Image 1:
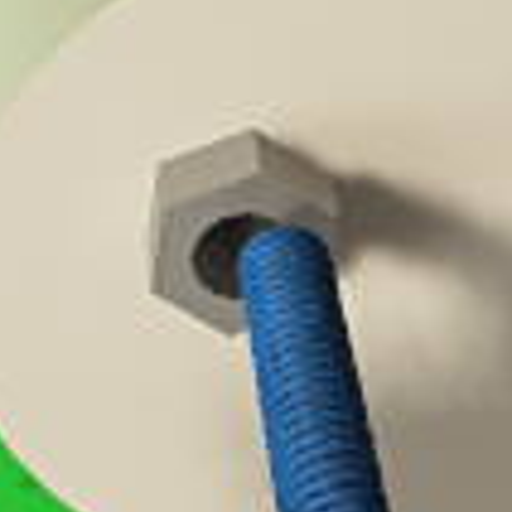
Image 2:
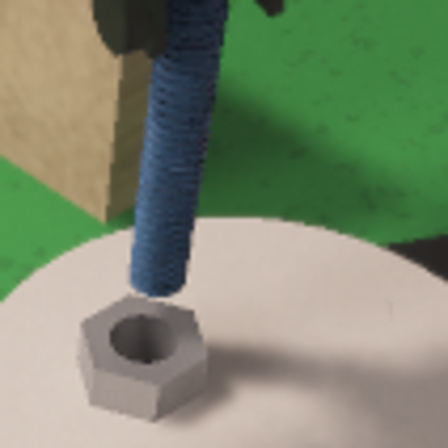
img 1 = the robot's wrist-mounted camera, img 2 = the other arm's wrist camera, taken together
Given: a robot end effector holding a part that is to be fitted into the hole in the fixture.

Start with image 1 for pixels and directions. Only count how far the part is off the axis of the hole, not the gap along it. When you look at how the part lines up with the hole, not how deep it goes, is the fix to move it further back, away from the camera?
Yes
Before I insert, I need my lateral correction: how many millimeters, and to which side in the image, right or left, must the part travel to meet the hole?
3.3 mm, left
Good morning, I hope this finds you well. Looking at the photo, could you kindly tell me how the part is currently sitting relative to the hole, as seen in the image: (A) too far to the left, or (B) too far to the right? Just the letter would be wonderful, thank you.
B
